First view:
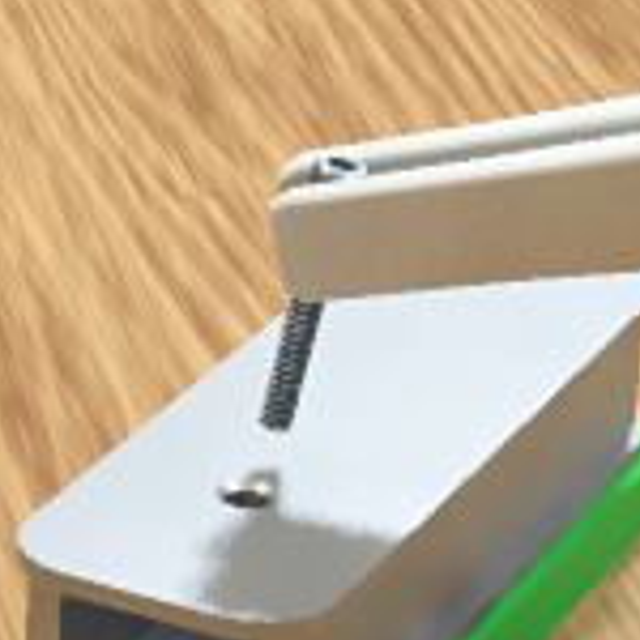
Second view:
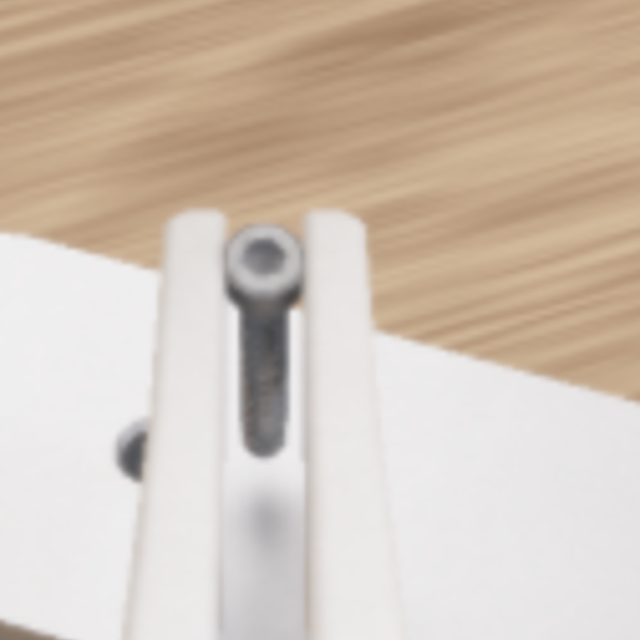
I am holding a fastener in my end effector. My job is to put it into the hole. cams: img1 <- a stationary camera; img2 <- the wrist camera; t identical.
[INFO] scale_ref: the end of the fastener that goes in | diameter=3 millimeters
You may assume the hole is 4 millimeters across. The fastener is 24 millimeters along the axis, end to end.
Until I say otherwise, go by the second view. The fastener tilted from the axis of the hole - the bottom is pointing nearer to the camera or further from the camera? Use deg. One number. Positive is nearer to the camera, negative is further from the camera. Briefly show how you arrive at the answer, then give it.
Bottom at x=264, y=438
20 mm back along its center line: x=264, y=290
If it were straight, that would be at x=264, y=239
The difference has a component of 48.0 px nearer to the camera
At about 14.15 px/mm, that's 48.0 / 14.15 = 3.4 mm
Its top leans asin(3.4 / 20) = 10° that way, so its bottom points further from the camera
Answer: -10
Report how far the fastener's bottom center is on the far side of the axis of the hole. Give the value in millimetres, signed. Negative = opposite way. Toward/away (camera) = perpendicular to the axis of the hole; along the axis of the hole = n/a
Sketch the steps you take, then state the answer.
The second view: bottom at x=264, y=438, hole at x=154, y=450
The first view: bottom at x=274, y=424, hole at x=247, y=494
Let g be the gap along the axis, d the offset away from the second view's camera, and s the offset to the right in the second view
s ≈ 6.8 mm
In the second view it looks 0.4 mm out along the axis: 0.56 g + 0.83 d - 0.03 s = 0.4
In the first view it looks 5.9 mm out along the axis: 0.9 g + 0.03 d + 0.44 s = 5.9
Solving: g = 3.3 mm, d = -1.5 mm
Answer: -1.5
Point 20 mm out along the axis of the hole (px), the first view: x=261, y=269
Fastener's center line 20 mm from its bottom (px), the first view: x=331, y=208
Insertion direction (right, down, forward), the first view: [-0.05, 0.92, 0.40]
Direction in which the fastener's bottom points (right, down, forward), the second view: [0.00, 0.57, 0.82]
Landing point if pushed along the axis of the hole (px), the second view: x=264, y=468
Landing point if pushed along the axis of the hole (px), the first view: x=272, y=460
